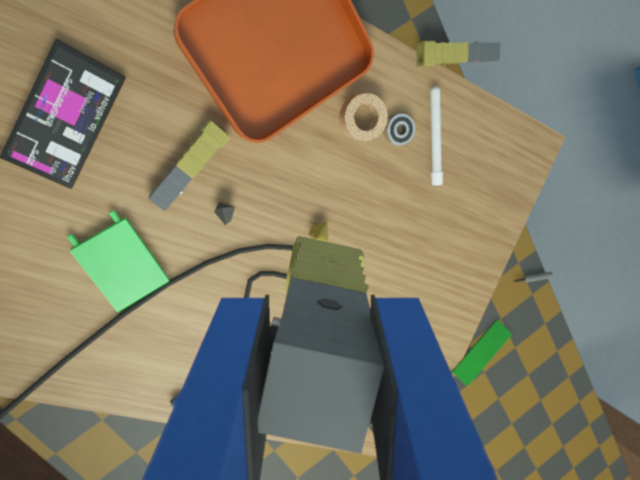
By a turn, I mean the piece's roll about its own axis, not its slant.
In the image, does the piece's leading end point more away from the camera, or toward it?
away
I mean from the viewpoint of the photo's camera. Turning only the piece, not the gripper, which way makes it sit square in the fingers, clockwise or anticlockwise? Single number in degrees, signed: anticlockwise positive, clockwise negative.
12
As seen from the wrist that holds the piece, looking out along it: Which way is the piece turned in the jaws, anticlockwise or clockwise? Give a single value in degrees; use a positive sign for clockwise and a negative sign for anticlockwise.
12
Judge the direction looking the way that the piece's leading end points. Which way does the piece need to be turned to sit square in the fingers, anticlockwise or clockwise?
anticlockwise
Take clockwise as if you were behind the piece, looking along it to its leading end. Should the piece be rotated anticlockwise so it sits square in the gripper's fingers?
yes
